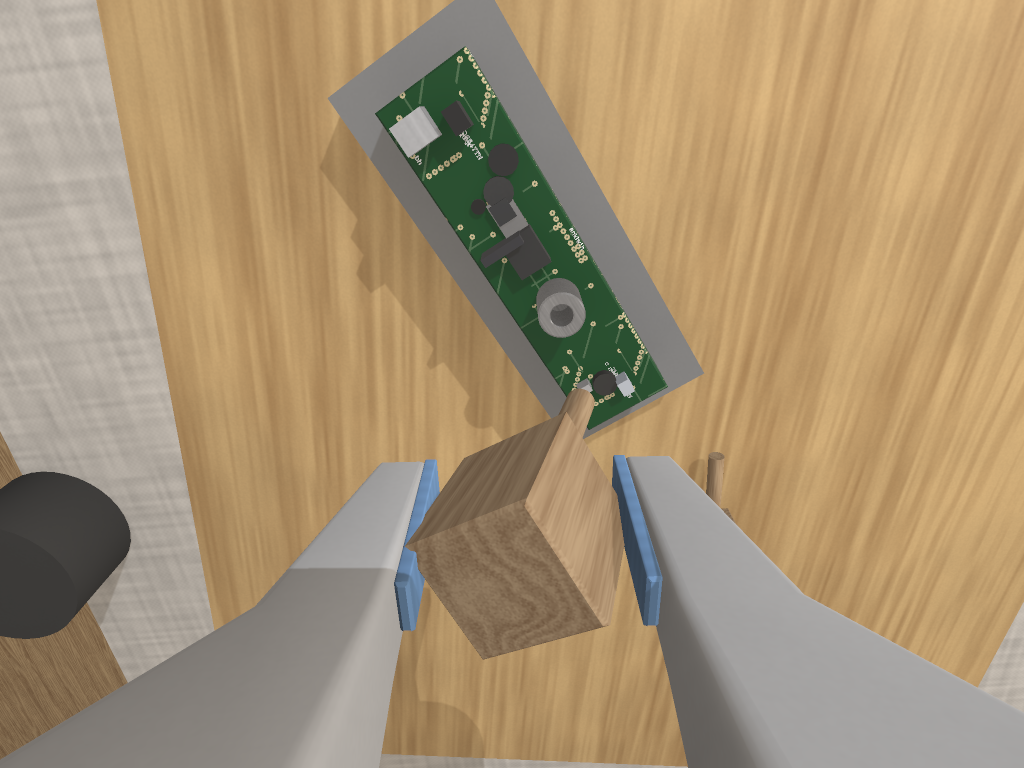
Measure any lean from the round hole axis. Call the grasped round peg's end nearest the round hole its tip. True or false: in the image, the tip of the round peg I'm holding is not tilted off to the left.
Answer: True

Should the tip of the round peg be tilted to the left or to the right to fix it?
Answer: The tip should be tilted to the left.

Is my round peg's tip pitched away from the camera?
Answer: Yes.

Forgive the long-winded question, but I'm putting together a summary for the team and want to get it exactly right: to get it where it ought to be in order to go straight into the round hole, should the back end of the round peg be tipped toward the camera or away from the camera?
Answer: Away

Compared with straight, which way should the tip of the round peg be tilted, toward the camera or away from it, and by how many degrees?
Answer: Toward the camera, 5°

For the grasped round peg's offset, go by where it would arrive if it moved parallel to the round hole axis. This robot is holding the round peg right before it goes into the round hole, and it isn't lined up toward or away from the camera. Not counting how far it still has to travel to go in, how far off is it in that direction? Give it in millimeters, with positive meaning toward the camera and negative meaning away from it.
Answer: -4 mm

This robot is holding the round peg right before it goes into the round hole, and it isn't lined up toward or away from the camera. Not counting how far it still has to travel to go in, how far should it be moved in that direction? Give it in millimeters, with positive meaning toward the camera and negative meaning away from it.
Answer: +4 mm

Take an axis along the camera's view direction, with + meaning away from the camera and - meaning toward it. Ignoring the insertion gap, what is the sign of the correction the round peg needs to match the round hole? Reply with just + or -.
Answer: -
